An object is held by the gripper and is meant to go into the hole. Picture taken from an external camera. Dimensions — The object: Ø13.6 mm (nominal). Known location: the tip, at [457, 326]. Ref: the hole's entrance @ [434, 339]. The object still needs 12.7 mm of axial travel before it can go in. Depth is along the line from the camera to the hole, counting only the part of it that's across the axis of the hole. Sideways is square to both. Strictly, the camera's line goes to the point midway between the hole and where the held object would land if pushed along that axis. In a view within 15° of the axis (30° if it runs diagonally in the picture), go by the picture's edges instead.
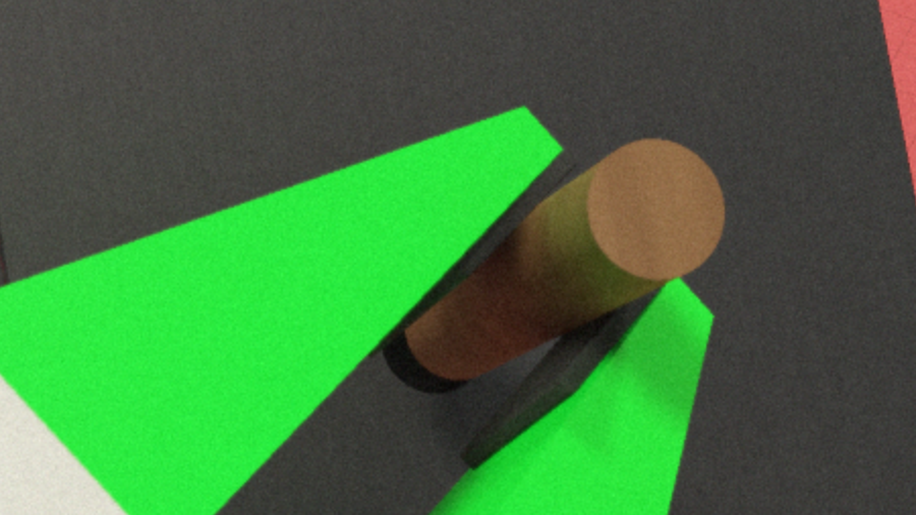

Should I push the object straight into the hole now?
Yes. It's lined up and straight, so push it straight in.
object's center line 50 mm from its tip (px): [567, 261]
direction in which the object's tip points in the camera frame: [-0.15, 0.12, 0.98]
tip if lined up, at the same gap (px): [457, 326]
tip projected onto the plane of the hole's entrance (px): [434, 339]
